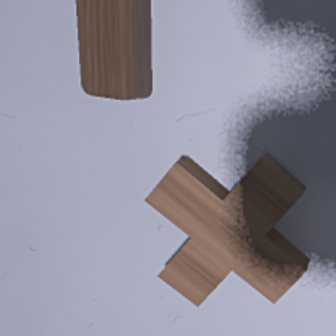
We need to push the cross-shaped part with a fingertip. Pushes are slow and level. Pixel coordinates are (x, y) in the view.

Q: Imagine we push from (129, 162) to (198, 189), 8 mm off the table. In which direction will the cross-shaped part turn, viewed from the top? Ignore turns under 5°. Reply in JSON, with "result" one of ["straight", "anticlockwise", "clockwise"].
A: {"result": "clockwise"}

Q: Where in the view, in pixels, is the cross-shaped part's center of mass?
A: (232, 231)

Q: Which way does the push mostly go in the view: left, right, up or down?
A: right
